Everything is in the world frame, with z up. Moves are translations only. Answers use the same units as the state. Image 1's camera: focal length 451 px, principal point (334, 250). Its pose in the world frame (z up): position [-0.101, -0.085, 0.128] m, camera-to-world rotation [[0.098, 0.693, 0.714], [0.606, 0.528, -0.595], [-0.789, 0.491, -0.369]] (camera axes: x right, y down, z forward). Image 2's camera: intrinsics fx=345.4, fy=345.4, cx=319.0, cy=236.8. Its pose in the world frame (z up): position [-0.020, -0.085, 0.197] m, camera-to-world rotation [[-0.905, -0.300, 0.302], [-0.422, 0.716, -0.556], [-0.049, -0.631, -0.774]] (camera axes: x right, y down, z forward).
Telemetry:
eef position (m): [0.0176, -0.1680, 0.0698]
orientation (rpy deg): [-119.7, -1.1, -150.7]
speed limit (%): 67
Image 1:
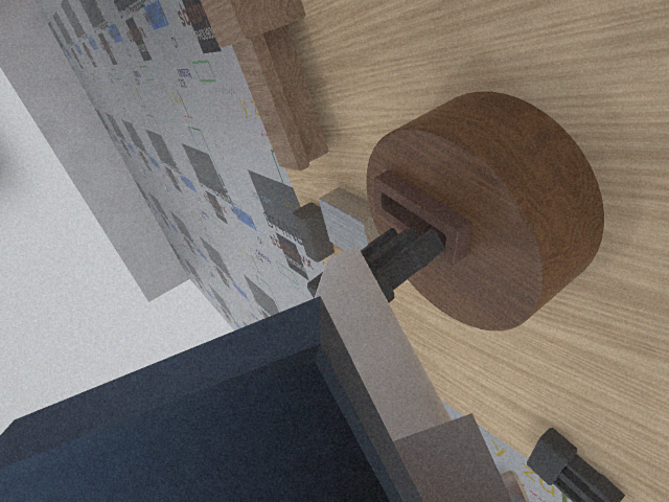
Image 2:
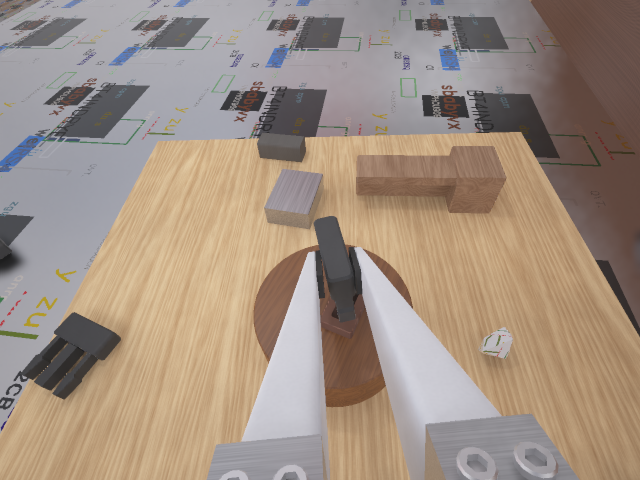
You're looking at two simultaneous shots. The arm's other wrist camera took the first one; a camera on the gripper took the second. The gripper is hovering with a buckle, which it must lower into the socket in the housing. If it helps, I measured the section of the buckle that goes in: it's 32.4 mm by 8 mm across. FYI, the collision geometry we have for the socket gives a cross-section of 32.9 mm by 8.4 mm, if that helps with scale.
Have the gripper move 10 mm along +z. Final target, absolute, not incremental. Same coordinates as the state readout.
[0.0176, -0.1680, 0.0798]
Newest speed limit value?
67%
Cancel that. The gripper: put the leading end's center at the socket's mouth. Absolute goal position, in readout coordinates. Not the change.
[0.0145, -0.1733, 0.0669]
